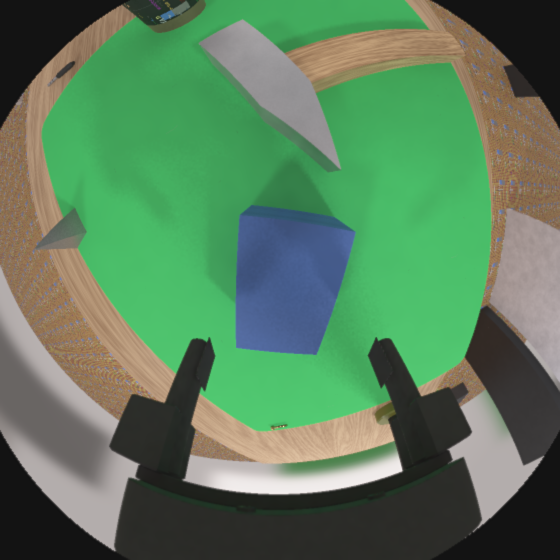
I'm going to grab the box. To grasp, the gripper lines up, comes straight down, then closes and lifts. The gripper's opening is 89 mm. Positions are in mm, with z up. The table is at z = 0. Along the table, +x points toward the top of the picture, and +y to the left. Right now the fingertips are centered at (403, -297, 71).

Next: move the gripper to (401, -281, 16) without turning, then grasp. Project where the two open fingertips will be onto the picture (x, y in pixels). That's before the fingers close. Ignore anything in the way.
(213, 296) and (327, 299)

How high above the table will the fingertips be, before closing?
16 mm

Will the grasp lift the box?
Yes

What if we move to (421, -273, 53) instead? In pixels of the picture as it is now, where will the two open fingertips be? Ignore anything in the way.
(178, 301) and (330, 305)

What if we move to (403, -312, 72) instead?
(239, 350) and (393, 345)

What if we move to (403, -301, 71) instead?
(220, 347) and (377, 345)

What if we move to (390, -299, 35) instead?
(231, 324) and (352, 325)

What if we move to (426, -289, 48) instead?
(202, 290) and (356, 293)

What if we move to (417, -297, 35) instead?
(223, 292) and (357, 294)

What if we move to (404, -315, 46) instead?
(249, 319) and (382, 318)
